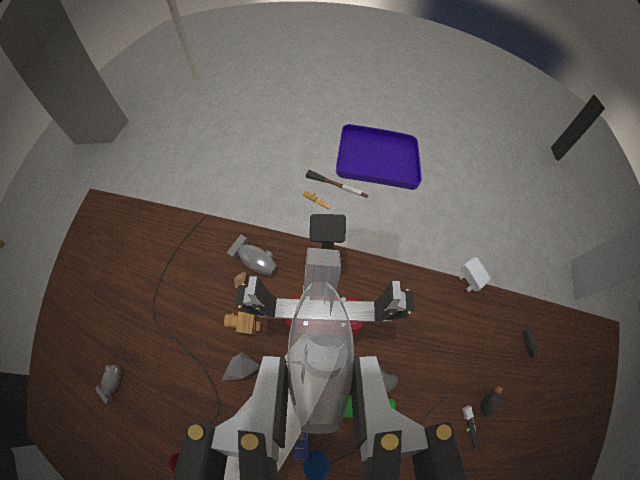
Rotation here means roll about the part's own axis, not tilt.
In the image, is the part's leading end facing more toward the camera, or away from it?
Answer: Away
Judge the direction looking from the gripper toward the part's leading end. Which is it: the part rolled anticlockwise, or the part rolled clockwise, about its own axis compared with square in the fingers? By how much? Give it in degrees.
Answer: Clockwise, 6.5°
